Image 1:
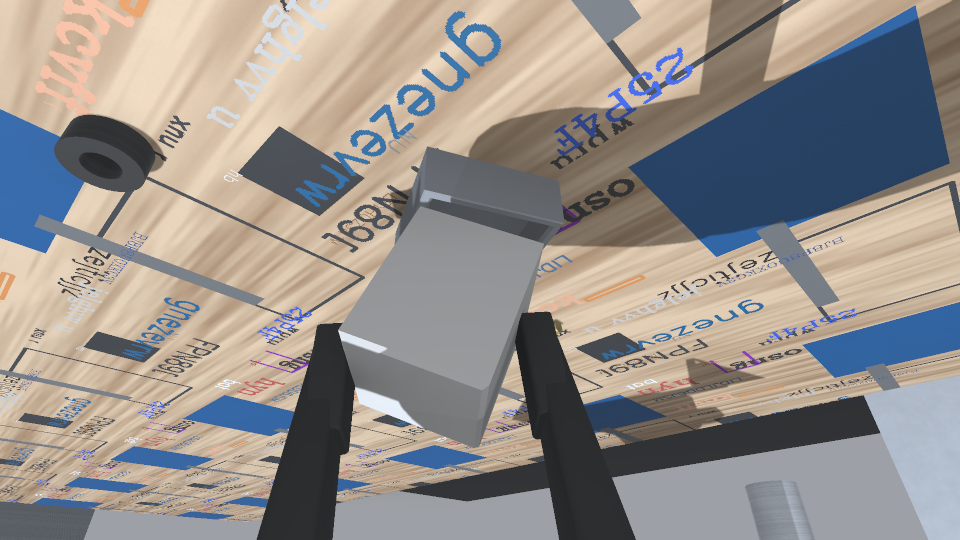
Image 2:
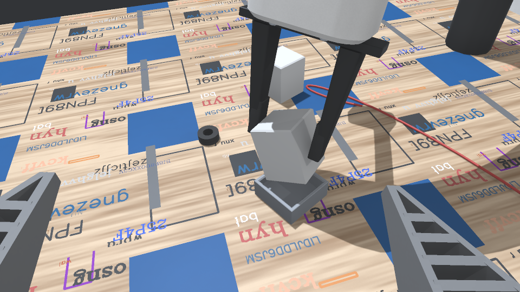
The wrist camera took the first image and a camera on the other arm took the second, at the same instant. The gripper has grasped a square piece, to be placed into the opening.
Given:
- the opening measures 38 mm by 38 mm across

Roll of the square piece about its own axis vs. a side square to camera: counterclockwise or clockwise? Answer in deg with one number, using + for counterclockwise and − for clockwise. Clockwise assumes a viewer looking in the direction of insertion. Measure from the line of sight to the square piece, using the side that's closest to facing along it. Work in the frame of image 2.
-36

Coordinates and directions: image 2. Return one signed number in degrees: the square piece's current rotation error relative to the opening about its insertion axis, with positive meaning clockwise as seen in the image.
-18

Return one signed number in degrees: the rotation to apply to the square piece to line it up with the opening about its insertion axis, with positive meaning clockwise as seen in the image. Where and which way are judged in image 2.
18

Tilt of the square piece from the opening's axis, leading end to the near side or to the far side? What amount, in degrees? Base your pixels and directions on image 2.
near side, 15°

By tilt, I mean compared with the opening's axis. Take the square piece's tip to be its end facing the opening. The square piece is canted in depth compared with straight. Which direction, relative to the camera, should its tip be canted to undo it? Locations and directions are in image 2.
Away from the camera

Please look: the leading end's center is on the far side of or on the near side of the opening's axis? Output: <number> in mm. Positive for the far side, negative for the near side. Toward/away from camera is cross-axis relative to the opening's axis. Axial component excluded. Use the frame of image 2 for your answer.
+4.2

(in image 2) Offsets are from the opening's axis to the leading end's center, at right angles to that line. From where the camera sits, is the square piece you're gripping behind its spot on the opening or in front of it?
Behind
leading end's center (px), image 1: (478, 264)
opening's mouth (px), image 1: (472, 249)
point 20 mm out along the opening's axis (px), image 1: (472, 302)
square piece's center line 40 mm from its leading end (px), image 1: (425, 371)
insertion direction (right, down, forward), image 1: [-0.01, -0.83, 0.55]
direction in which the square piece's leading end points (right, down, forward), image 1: [0.34, -0.71, 0.62]
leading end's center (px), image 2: (296, 170)
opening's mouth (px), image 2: (291, 181)
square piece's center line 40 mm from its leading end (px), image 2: (283, 128)
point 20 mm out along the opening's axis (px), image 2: (291, 164)
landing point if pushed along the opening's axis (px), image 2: (295, 177)
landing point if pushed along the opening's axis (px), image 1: (478, 240)
